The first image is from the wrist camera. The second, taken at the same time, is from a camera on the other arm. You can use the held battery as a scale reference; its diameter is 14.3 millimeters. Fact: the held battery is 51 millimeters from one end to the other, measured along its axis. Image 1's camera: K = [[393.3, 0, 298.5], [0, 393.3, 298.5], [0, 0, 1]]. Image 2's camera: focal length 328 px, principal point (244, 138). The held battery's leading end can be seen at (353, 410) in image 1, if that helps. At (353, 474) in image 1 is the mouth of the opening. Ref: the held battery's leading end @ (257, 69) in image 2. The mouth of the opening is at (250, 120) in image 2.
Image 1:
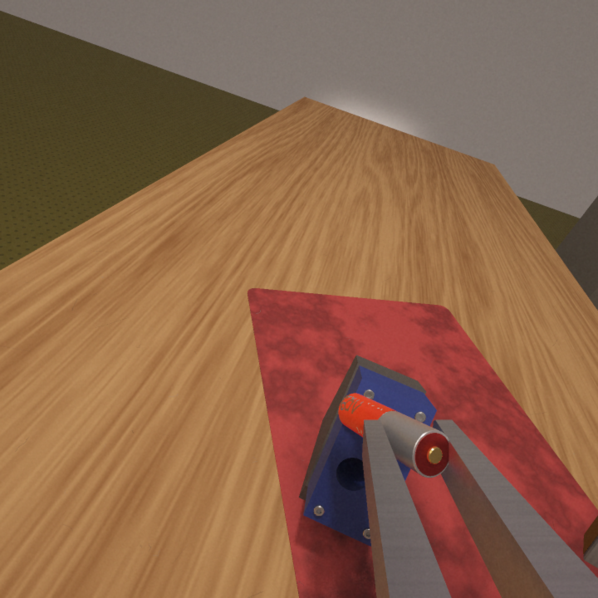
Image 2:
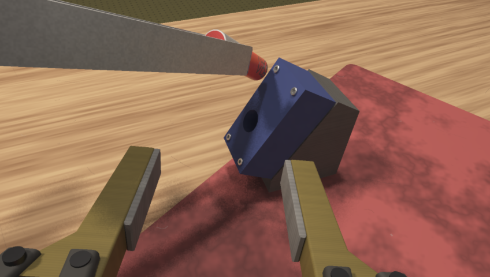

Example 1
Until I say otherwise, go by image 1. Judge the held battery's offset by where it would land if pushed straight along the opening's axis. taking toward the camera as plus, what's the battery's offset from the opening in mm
+31.7 mm

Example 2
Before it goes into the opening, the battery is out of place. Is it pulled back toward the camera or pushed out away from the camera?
Pulled back

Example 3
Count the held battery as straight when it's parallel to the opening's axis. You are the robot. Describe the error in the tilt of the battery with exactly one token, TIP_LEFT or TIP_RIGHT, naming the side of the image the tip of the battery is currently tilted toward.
TIP_LEFT

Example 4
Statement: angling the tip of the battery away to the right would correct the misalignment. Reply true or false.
true
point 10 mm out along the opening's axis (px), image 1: (353, 485)
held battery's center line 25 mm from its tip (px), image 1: (386, 428)
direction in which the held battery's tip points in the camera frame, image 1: [-0.35, 0.00, 0.94]
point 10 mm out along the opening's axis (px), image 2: (238, 117)
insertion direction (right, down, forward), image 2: [0.78, 0.19, 0.60]
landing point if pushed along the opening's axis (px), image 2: (268, 73)
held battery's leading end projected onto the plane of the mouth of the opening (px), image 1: (352, 403)
